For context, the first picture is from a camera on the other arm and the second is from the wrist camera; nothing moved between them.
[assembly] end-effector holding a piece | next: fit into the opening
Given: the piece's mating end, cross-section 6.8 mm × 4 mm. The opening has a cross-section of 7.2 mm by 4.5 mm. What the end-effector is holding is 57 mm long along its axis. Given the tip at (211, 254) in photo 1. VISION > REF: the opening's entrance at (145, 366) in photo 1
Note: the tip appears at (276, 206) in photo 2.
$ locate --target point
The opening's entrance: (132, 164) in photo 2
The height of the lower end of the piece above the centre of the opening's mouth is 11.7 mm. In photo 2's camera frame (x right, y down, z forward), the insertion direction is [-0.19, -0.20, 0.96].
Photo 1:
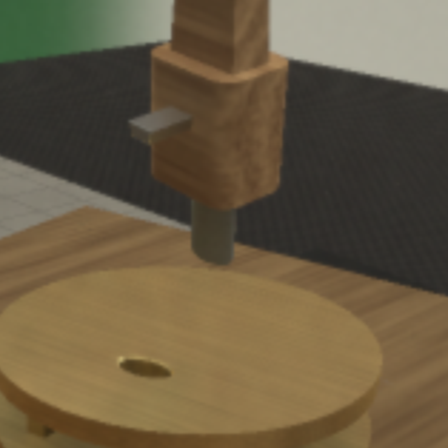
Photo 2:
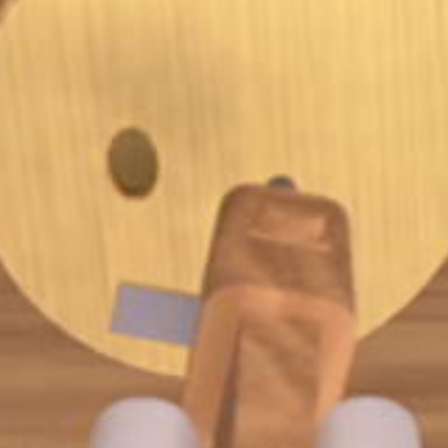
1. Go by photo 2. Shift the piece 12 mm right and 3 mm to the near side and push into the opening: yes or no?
No. That move goes the wrong way. Tilt the piece's rear end 10° right and 3° to the near side, pivoting on its tip. Twist it 16° counterclockwise, as seen from its rear end. Move the piece 12 mm left and 3 mm to the near side. Then guide it straight in.
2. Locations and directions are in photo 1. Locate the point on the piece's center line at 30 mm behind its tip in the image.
(220, 23)
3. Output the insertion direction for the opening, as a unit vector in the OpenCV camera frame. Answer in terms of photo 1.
[-0.02, 0.90, 0.44]
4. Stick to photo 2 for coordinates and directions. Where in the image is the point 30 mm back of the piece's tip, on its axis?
(264, 414)
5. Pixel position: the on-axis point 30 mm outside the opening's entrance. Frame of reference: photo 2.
(144, 307)
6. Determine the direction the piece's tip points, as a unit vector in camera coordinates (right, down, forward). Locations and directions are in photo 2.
[-0.02, -0.28, 0.96]
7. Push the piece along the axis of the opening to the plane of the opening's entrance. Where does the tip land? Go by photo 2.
(259, 161)
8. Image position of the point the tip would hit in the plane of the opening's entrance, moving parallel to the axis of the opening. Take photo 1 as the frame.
(206, 336)
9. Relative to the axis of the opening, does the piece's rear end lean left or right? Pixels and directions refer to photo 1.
Left
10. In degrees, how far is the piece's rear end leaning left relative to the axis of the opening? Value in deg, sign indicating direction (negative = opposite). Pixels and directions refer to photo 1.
2
